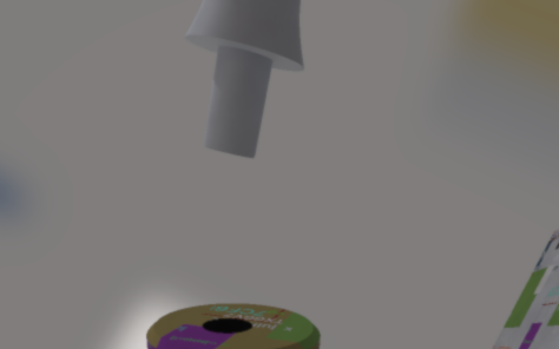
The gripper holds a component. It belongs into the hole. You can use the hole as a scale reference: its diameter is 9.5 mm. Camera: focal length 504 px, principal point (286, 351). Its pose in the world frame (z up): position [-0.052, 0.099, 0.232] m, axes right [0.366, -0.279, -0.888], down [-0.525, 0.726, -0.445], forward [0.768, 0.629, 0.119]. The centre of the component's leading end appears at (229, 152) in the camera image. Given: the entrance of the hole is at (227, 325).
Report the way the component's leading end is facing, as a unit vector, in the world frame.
[-0.27, 0.95, -0.16]
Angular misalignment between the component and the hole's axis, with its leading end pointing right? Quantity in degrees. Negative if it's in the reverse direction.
-10
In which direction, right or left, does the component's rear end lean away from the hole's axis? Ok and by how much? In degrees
10° right
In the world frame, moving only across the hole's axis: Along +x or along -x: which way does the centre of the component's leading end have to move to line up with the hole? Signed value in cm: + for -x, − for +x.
0.2
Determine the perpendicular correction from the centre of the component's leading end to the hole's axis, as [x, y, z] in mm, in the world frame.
[-1.8, -0.6, -0.3]
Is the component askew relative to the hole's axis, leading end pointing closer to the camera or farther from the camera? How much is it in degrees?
3° farther
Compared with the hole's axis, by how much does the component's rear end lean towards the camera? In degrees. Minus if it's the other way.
3
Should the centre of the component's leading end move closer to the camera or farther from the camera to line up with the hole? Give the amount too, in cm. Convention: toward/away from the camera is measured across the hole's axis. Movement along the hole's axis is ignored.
0.2 cm closer
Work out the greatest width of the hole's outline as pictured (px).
51
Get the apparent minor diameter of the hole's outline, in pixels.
15
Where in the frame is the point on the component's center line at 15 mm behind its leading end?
(245, 54)
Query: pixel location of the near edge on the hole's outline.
(227, 333)
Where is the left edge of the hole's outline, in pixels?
(202, 325)
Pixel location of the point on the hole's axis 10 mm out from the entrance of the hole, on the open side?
(227, 273)
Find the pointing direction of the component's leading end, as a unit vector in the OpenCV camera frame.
[-0.22, 0.90, 0.37]
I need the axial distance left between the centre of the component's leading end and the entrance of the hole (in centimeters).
3.0
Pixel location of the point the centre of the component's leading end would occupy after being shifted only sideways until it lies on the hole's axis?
(226, 152)
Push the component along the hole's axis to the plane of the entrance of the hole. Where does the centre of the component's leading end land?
(230, 322)
